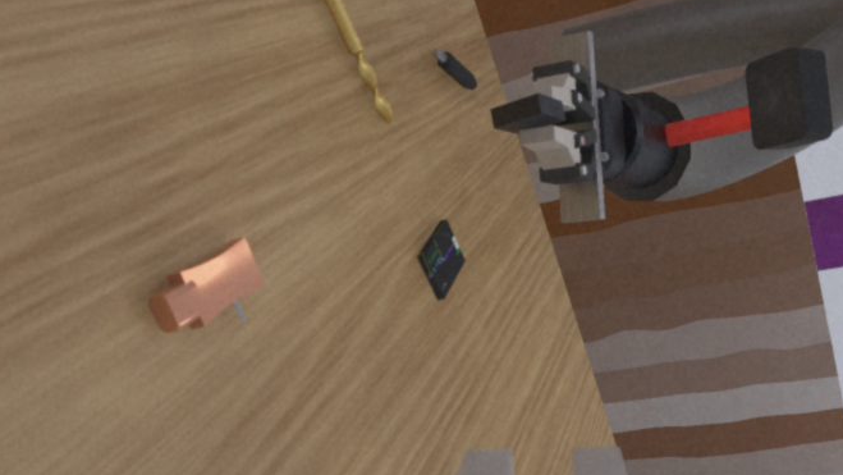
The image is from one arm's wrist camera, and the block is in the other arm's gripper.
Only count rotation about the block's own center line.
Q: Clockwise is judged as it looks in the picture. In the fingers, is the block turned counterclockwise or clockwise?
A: Counterclockwise

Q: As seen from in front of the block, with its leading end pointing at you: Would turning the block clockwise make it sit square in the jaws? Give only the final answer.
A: Yes
